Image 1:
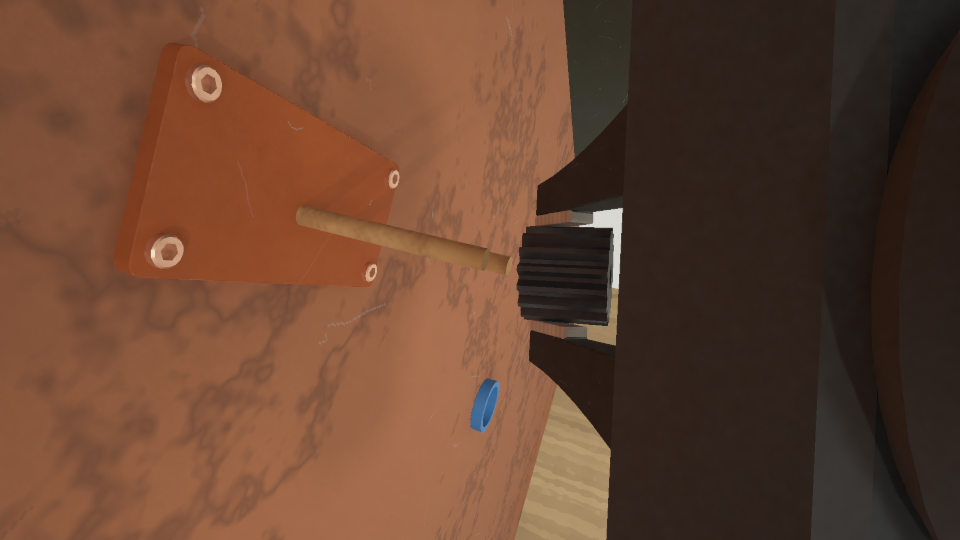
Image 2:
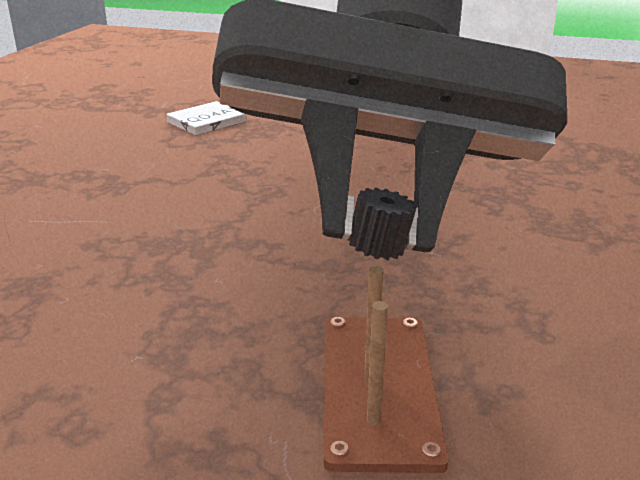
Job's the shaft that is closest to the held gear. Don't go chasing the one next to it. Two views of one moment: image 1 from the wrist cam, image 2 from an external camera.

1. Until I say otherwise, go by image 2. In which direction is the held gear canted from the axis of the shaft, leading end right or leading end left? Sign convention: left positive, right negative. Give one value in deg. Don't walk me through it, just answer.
11
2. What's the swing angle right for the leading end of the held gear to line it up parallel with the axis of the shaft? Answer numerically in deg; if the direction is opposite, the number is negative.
11
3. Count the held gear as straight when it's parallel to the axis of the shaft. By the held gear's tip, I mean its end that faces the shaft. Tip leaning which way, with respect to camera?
Toward the camera.
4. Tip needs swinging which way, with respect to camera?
Away from the camera.
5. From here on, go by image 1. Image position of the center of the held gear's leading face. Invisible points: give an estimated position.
[527, 272]
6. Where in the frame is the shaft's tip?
[485, 259]
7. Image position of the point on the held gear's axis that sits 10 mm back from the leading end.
[573, 274]
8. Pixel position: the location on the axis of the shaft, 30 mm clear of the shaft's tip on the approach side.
[619, 292]
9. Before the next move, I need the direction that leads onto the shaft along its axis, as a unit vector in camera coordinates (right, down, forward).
[-0.93, -0.23, 0.30]
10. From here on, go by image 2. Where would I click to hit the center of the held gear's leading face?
[375, 245]
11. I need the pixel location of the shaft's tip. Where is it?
[376, 269]
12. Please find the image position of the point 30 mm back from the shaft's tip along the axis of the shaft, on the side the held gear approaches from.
[379, 194]
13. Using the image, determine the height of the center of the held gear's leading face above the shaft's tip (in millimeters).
10.1
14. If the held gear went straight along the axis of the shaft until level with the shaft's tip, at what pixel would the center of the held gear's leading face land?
[374, 269]
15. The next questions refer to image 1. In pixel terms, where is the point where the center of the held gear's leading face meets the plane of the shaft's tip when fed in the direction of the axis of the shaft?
[484, 262]
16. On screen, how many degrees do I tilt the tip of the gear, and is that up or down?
11°, up
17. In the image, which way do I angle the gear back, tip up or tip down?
Tip up
